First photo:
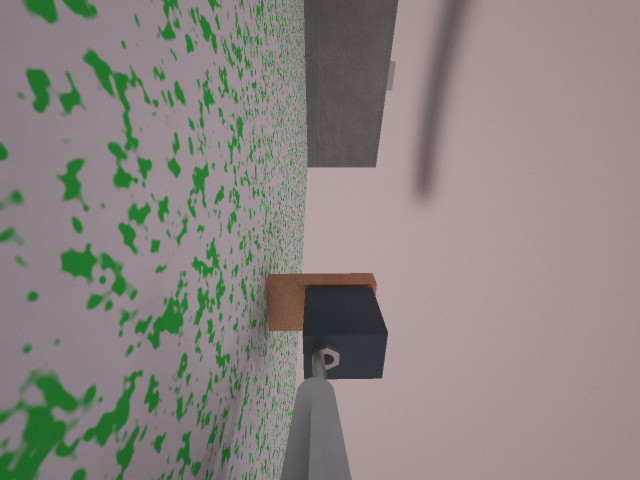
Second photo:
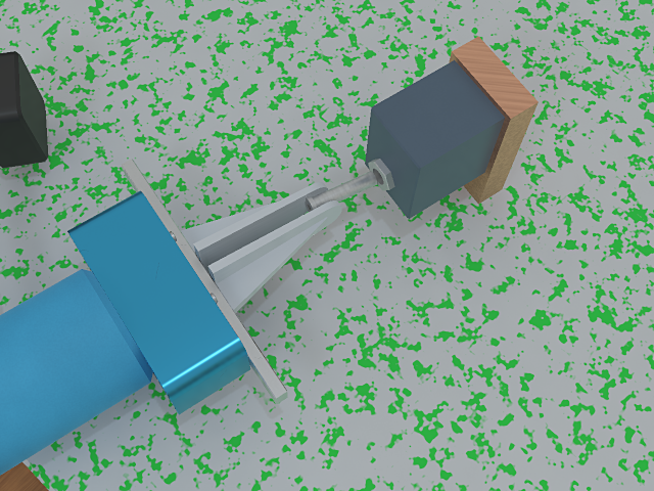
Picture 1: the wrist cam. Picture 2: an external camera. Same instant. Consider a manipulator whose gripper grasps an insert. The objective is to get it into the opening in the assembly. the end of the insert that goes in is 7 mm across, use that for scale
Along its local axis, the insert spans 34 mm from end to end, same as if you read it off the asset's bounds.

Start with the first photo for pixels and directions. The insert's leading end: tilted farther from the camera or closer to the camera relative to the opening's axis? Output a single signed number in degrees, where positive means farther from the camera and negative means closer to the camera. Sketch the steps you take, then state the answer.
If it were straight, the insert would be seen about 47° from end-on
It's seen about 43° from end-on
Its rear end leans 47 - 43 = 4° closer to the camera, so its leading end points farther from the camera
So: 4
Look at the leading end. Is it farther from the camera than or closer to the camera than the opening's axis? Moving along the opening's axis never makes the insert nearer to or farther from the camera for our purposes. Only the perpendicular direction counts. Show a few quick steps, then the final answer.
The first photo: leading end at [318, 357], opening at [326, 359]
The second photo: leading end at [373, 177], opening at [378, 176]
Let g be the gap along the axis, d the offset away from the first photo's camera, and s the offset to the right in the first photo
s ≈ -4.6 mm
In the first photo it looks -1.6 mm out along the axis: 0.74 g + 0.67 d + 0.01 s = -1.6
In the second photo it looks 2.2 mm out along the axis: 0.94 g - 0.13 d - 0.3 s = 2.2
Solving: g = 0.5 mm, d = -2.8 mm
So: closer
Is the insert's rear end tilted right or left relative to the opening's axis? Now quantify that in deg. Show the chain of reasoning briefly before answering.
Leading end at [318, 357]
10 mm back along its center line: [319, 371]
If it were straight, that would be at [318, 372]
The difference has a component of 1.1 px right
At about 1.93 px/mm, that's 1.1 / 1.93 = 0.6 mm
Its rear end leans asin(0.6 / 10) = 3° that way, so its leading end points left
So: right, 3°
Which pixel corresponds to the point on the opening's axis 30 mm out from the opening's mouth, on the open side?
[328, 412]
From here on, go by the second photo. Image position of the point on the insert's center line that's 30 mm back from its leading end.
[316, 203]
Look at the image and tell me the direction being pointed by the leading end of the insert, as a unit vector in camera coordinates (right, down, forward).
[0.87, -0.41, 0.27]
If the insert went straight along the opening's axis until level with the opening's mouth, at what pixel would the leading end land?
[374, 177]
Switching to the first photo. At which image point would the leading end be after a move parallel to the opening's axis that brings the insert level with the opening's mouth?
[318, 356]
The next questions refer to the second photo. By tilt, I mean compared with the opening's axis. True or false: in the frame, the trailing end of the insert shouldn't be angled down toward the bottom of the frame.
False
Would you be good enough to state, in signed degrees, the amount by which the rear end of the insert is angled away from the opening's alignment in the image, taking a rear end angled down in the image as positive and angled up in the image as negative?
-6°
